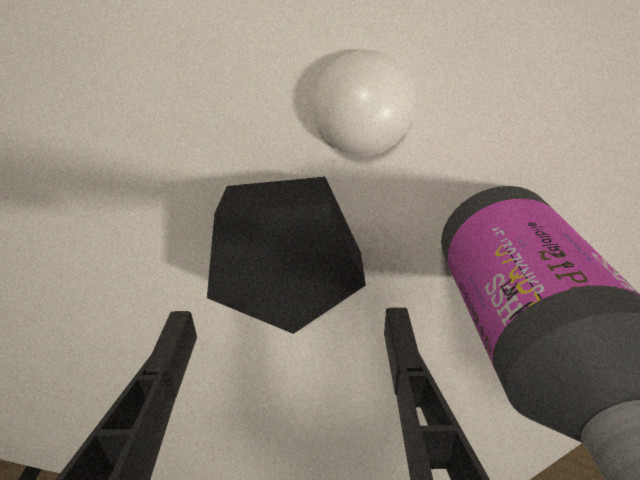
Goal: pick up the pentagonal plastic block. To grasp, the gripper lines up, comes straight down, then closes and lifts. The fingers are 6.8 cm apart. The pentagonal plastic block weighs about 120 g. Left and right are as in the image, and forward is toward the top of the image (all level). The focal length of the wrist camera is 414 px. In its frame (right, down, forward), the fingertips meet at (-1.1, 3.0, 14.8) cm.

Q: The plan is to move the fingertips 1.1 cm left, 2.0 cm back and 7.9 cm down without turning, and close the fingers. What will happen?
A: A finger hits the pentagonal plastic block on the way in.

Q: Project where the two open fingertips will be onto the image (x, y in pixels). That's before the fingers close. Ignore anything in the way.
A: (218, 250) and (342, 248)

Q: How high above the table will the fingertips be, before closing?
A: 0.8 cm

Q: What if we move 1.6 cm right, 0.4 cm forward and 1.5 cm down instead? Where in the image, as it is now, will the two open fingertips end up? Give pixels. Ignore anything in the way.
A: (244, 290) and (421, 287)

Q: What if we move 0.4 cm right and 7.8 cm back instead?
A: (231, 450) and (379, 448)

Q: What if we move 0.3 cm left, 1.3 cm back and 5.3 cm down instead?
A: (220, 266) and (361, 264)

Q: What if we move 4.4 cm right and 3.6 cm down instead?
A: (318, 265) and (475, 262)
